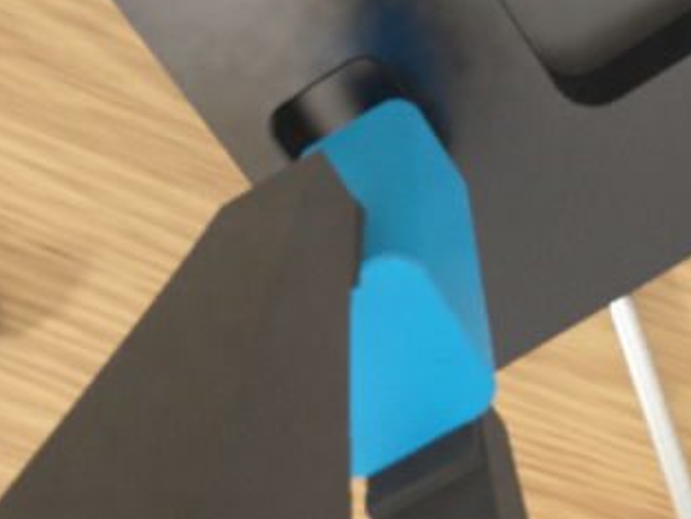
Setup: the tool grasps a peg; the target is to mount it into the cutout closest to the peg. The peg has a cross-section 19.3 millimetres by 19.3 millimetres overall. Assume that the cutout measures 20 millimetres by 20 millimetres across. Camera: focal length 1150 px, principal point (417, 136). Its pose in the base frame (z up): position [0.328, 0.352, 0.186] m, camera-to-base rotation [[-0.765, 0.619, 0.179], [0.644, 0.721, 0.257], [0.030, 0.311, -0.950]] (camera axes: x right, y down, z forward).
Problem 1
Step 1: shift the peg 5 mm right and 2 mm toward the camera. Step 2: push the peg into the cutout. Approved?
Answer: Not yet. That move goes the wrong way. Shift the peg 5 mm left and 2 mm toward the camera. Then guide it straight in.

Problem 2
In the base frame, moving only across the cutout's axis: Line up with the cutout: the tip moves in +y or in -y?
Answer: -y

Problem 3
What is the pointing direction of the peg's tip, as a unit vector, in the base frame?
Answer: [0.01, 0.04, -1.00]

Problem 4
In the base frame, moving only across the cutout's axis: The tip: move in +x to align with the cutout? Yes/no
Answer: yes

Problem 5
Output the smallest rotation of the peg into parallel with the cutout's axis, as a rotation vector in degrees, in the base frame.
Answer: [-2, 0, 0]
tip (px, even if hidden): (383, 179)
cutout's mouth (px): (353, 139)
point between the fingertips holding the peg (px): (368, 312)
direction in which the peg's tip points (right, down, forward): [-0.01, -0.28, 0.96]
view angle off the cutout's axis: 18°
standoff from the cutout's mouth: 11 mm
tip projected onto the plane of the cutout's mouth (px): (383, 154)
